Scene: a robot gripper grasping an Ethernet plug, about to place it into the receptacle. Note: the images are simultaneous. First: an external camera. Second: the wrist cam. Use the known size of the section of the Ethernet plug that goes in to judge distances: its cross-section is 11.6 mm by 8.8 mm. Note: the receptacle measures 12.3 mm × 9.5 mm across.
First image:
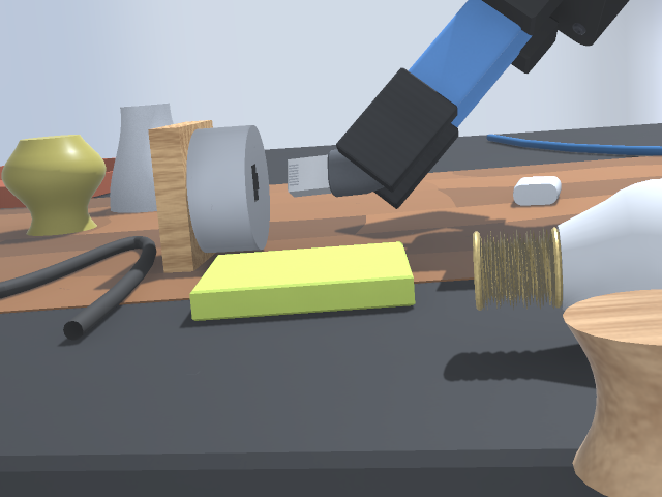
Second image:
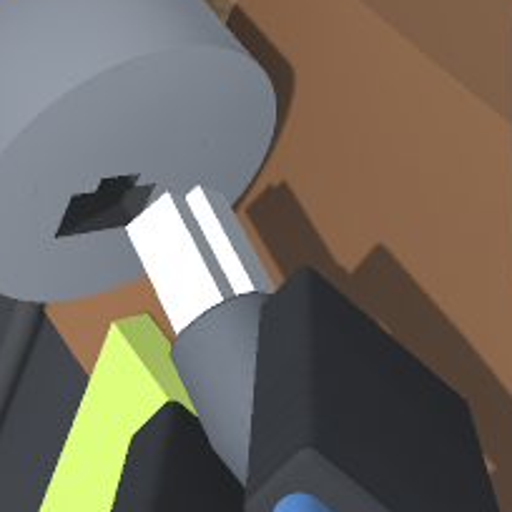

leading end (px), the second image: [176, 216]

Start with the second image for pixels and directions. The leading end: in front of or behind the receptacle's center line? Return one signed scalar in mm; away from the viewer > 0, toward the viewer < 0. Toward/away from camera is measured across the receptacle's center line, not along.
-6.6
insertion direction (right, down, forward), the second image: [-0.56, -0.63, 0.53]

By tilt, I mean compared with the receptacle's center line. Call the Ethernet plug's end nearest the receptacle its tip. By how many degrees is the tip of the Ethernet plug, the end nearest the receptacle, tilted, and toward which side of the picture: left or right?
7.3° to the right

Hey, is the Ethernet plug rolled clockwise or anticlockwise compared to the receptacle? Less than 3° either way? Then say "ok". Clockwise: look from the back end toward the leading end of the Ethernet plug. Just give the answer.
clockwise

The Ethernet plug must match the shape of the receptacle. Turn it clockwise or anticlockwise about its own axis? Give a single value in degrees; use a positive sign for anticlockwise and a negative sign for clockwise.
24.3
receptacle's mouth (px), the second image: [105, 210]
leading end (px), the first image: [290, 178]
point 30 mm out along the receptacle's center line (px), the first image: [343, 177]
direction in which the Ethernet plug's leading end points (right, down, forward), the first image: [-0.96, 0.09, 0.25]
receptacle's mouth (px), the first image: [255, 182]

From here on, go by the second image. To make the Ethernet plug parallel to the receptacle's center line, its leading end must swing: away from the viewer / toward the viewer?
away

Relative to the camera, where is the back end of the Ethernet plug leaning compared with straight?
Away from the camera
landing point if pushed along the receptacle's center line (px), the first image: [260, 180]
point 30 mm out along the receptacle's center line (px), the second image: [232, 399]
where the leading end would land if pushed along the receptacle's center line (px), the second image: [132, 155]
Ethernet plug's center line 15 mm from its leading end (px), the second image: [232, 325]
